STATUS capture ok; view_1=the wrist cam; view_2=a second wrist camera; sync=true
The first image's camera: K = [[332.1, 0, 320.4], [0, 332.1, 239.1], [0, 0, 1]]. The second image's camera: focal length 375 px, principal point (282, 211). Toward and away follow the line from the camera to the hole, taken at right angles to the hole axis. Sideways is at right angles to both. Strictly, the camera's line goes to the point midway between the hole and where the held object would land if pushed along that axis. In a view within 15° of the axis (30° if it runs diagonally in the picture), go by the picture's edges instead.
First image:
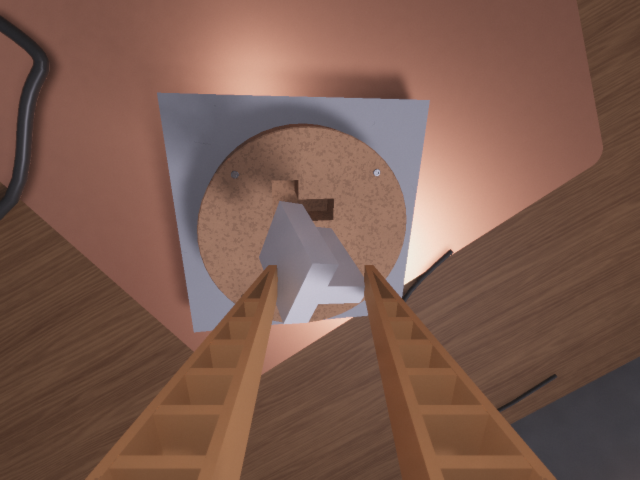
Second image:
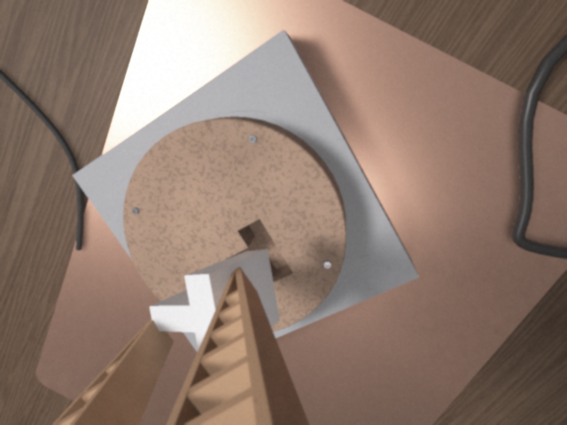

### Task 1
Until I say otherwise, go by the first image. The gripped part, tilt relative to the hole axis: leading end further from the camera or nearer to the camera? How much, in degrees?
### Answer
Nearer, 20°

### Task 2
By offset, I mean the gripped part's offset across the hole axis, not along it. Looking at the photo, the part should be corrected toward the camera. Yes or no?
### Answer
No

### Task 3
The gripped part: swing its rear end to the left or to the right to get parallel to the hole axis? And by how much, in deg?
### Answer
Left, 5°

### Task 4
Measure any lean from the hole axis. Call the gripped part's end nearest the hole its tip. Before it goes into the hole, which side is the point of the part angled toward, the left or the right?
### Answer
It's angled toward the left.

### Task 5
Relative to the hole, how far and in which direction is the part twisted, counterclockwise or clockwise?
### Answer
It's twisted 17° clockwise.

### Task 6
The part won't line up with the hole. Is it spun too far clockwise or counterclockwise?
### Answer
It's spun 17° too far clockwise.

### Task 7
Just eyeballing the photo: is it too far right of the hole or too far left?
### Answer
It's too far left.

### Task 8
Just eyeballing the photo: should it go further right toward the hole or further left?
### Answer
It should go further right.

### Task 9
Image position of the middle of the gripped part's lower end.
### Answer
(299, 233)

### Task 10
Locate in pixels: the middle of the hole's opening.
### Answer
(303, 210)

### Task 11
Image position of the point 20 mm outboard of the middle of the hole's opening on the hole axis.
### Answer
(309, 222)

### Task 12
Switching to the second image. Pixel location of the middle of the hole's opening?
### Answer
(249, 260)

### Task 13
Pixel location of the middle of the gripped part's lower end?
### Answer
(243, 286)

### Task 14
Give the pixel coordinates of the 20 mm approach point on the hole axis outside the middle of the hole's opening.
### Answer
(239, 276)

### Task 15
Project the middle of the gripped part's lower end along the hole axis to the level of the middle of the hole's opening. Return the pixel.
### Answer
(260, 255)

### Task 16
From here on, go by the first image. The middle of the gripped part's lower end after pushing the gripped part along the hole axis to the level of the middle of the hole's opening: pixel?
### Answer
(291, 210)

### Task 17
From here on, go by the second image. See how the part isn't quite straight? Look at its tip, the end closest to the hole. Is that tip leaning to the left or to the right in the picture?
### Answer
Right

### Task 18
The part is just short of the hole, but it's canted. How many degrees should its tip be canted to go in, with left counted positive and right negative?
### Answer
+21°
